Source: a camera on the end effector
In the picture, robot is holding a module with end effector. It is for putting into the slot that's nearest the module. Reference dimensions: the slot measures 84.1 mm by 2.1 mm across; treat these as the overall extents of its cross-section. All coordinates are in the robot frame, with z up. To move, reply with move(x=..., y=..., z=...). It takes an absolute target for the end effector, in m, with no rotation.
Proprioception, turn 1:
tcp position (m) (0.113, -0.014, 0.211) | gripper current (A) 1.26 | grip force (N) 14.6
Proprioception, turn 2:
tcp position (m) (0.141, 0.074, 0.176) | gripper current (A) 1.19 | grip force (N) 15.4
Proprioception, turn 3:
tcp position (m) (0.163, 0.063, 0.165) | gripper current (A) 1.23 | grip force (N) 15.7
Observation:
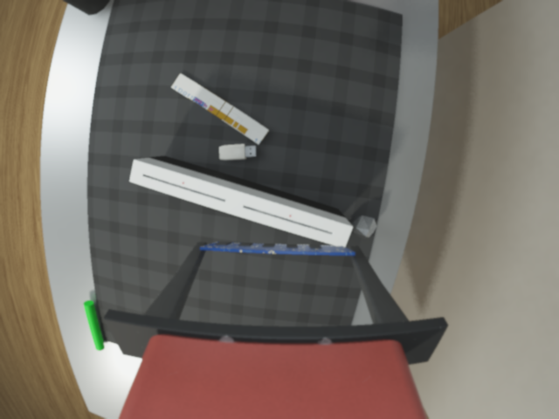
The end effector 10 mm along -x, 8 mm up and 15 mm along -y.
move(x=0.153, y=0.048, z=0.173)

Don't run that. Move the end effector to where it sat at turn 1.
move(x=0.113, y=-0.014, z=0.211)
